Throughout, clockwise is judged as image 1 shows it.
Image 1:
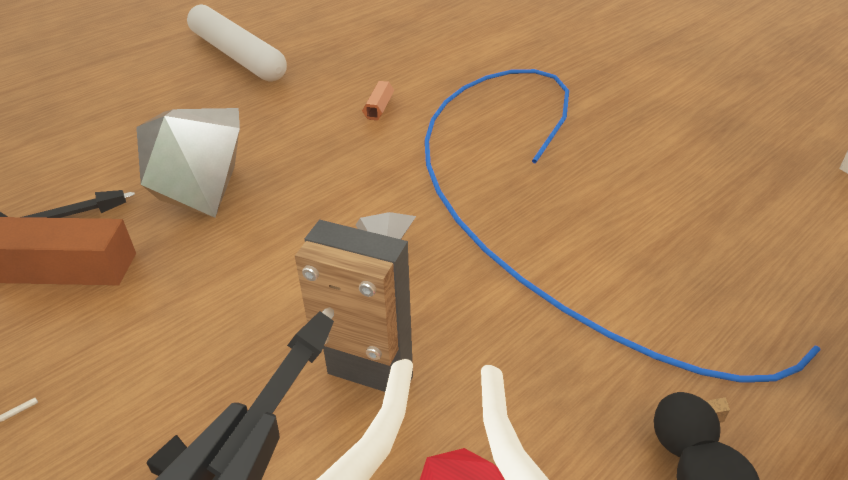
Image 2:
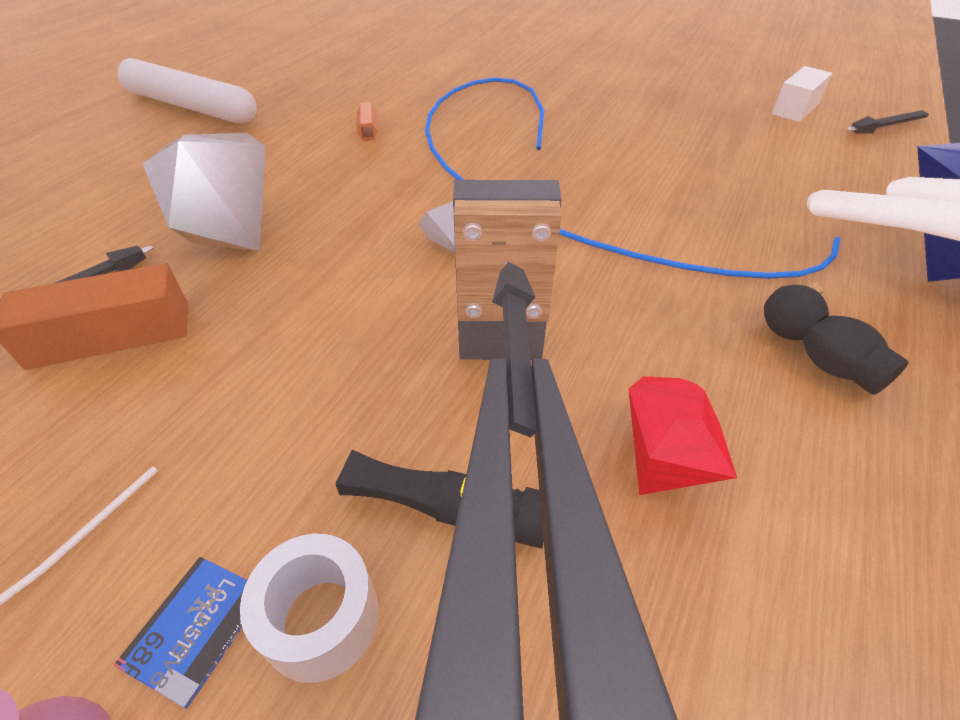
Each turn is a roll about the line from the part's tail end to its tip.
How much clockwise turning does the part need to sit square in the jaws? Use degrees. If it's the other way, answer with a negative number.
-31
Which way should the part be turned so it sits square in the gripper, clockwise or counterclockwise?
counterclockwise
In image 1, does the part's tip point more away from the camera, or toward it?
away
